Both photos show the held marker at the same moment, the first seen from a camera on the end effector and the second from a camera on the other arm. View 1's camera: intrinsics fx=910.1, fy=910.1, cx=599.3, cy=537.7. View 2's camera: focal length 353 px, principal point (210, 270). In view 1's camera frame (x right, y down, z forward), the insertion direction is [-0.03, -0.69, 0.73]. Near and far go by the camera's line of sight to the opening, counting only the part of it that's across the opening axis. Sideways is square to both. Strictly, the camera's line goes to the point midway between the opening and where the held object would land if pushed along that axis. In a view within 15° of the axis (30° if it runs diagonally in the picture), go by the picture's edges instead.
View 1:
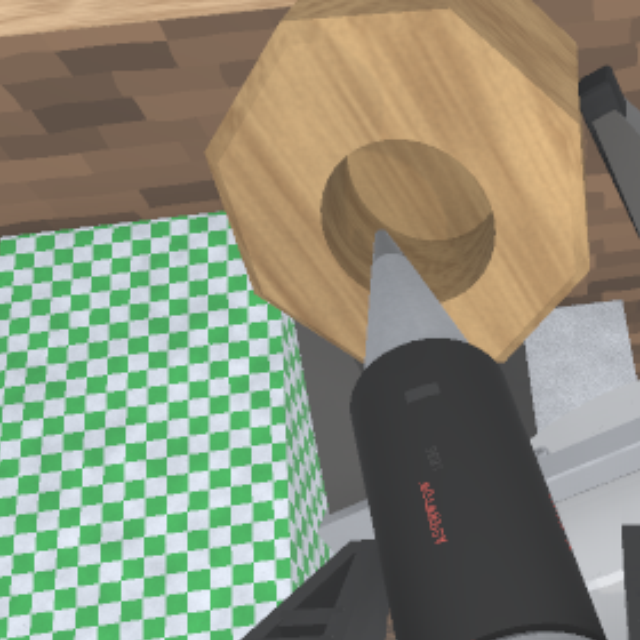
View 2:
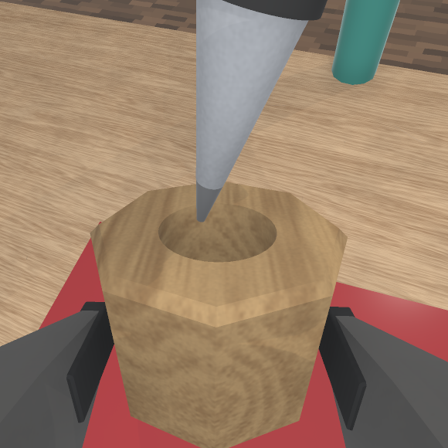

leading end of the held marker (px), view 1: (381, 235)
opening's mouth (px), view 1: (408, 227)
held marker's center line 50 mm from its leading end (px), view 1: (452, 477)
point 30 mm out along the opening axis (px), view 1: (377, 340)
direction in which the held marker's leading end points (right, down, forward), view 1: [-0.30, -0.72, 0.63]
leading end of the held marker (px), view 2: (200, 219)
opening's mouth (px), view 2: (217, 228)
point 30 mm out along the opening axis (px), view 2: (220, 59)
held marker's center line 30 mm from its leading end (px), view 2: (239, 61)
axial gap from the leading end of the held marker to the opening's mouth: 2 mm
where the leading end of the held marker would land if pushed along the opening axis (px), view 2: (200, 225)
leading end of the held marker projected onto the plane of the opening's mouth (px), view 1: (383, 230)

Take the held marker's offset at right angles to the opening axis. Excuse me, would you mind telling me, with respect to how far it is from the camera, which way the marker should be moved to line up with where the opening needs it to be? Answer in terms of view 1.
Nearer the camera

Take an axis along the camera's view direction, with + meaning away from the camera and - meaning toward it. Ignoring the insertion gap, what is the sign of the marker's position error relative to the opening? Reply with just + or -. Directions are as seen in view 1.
+

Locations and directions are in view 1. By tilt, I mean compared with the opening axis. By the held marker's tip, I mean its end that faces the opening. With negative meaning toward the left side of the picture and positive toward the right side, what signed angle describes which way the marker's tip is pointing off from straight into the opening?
-17°

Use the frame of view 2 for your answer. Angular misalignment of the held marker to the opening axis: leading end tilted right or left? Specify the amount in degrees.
left, 12 degrees

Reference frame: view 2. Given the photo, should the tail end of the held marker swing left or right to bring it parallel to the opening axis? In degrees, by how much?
left, 12 degrees

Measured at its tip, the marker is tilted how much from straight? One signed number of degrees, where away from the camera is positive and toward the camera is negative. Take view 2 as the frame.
+12°

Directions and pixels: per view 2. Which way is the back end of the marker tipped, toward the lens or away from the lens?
Toward the lens
